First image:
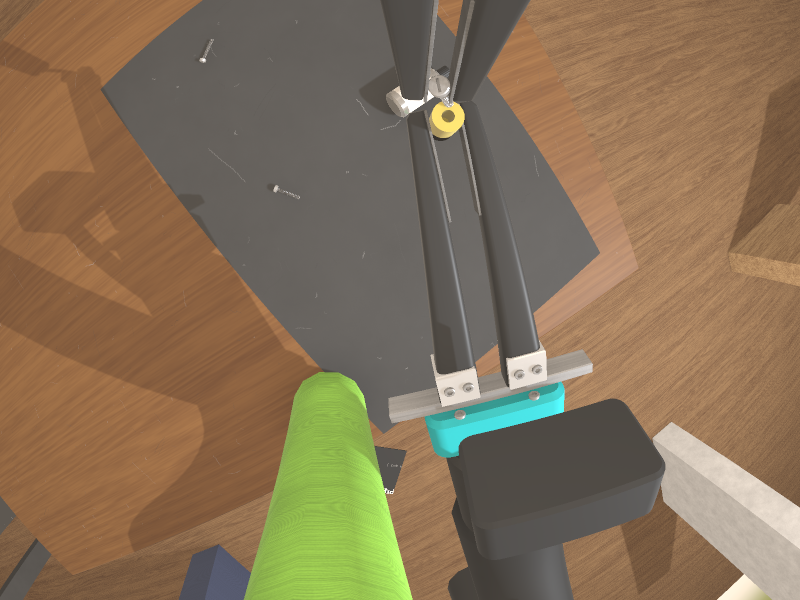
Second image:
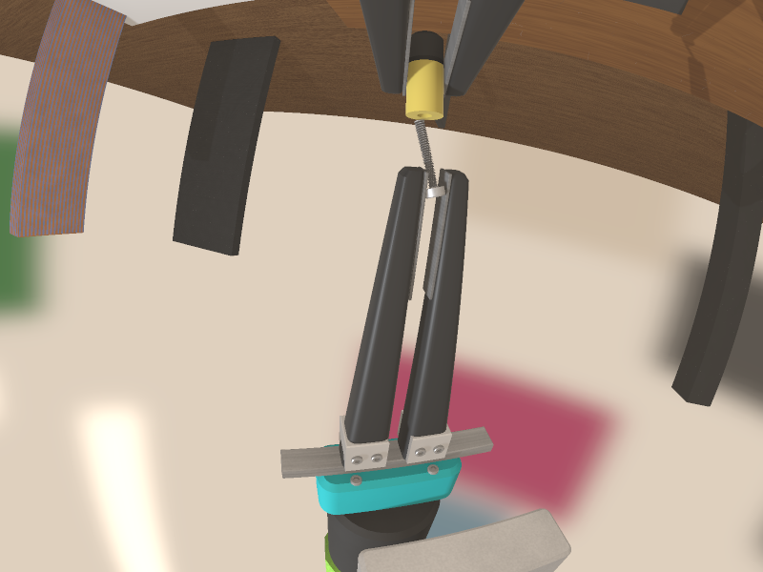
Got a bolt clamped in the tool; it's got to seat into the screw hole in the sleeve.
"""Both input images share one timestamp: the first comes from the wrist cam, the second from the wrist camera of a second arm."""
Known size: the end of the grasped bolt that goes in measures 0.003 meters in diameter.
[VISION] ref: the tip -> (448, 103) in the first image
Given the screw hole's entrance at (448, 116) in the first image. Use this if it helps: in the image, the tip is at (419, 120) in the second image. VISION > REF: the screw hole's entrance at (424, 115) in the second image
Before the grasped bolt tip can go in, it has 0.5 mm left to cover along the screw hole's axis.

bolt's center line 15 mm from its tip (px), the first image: (442, 91)
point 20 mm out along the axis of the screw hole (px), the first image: (458, 102)
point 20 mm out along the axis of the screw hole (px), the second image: (423, 189)
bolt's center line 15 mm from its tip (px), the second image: (430, 173)
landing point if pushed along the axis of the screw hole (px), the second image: (419, 119)
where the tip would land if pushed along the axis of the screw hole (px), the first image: (448, 103)
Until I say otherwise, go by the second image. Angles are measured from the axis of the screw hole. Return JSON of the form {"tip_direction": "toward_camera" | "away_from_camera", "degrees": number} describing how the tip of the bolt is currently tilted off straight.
{"tip_direction": "toward_camera", "degrees": 5}
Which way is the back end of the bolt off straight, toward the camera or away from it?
Away from the camera, by 5°.
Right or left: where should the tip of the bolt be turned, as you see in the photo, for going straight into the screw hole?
right
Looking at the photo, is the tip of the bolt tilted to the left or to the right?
To the left.
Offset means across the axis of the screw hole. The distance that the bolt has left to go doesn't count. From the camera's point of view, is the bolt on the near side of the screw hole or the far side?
The far side.
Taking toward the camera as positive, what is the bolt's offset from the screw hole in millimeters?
-3.8 mm
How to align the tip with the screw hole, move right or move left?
right
